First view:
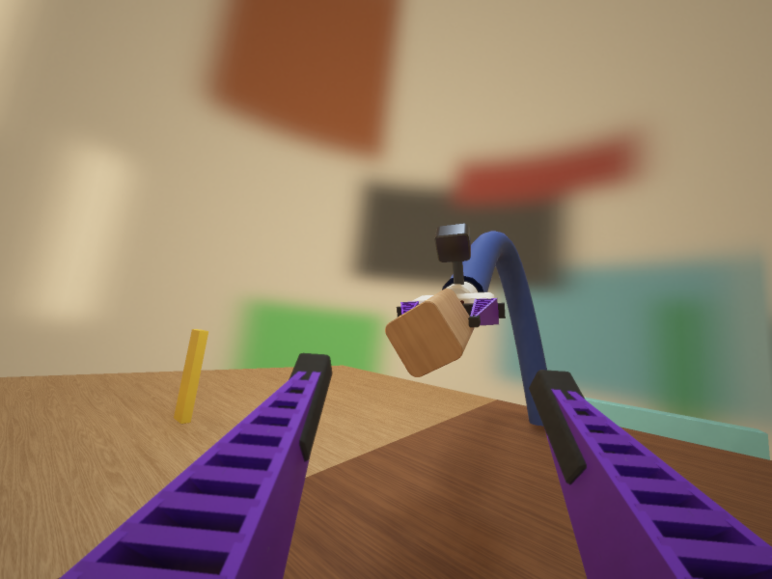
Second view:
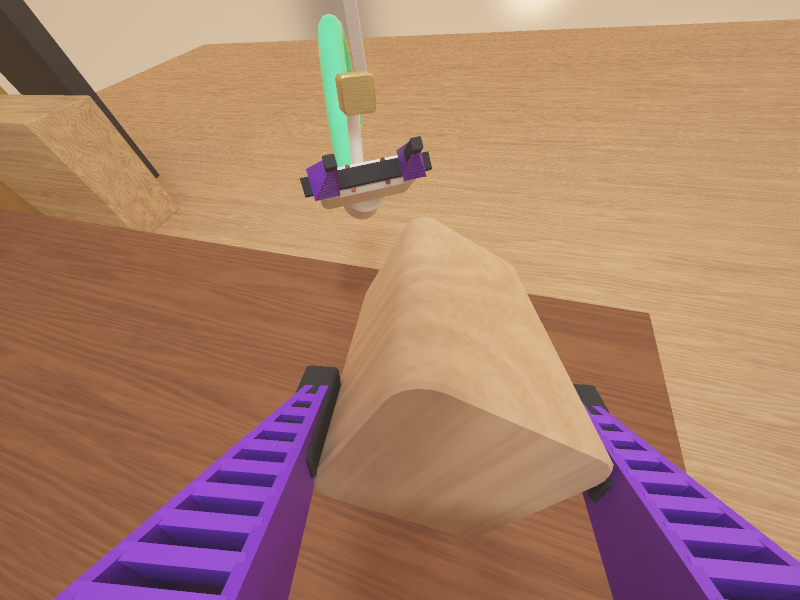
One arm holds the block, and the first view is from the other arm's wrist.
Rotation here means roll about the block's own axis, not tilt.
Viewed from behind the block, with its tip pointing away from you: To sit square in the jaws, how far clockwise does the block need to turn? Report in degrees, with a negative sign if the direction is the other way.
-28
